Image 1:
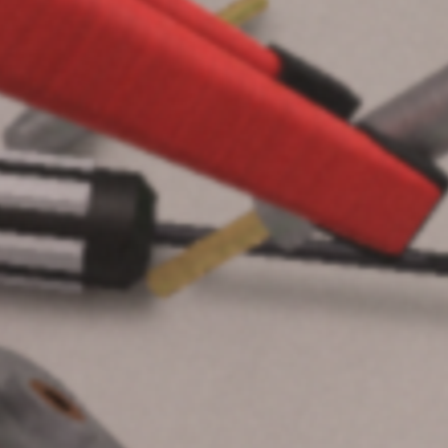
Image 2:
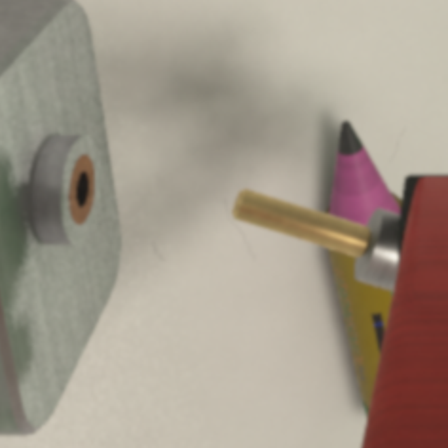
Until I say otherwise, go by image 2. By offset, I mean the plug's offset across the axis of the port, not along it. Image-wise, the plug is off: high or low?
Low
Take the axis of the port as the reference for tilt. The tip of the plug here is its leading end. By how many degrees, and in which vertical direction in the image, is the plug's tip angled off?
17° up
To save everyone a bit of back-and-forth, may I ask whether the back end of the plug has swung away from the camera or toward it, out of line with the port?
Away
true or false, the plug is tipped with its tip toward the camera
true
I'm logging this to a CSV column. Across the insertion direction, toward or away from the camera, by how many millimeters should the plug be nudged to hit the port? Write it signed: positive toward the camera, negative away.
1
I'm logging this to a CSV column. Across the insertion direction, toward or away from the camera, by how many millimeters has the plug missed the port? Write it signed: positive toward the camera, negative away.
-1
